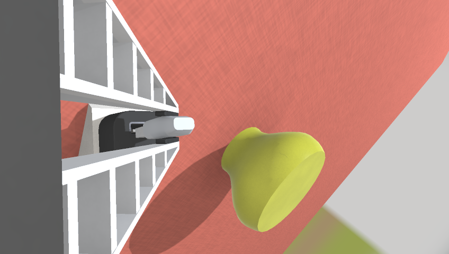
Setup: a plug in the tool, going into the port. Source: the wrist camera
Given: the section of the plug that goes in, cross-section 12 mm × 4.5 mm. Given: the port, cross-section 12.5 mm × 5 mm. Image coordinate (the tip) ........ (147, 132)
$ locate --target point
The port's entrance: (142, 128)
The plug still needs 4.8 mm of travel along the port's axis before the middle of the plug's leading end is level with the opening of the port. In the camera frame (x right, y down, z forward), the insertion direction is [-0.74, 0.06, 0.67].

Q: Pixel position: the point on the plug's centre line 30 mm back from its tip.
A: (181, 124)

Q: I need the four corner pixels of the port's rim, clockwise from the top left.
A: (130, 123), (153, 123), (153, 133), (131, 133)

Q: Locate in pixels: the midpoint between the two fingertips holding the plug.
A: (174, 127)

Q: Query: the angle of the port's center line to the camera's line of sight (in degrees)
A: 30°

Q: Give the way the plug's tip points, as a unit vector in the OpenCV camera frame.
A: [-0.69, 0.13, 0.71]

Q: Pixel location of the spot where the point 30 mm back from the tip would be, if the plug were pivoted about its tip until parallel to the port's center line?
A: (185, 129)

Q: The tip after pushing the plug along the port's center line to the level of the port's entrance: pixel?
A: (142, 133)

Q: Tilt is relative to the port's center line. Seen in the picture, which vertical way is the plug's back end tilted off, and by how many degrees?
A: Up, 4°

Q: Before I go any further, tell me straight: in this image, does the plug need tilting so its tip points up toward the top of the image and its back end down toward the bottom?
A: Yes

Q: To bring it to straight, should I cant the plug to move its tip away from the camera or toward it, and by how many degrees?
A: Tip toward the camera, 3°

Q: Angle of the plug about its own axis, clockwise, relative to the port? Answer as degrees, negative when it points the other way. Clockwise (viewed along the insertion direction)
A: 0

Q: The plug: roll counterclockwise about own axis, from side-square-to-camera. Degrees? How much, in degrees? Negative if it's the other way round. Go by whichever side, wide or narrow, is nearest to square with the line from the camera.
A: -11
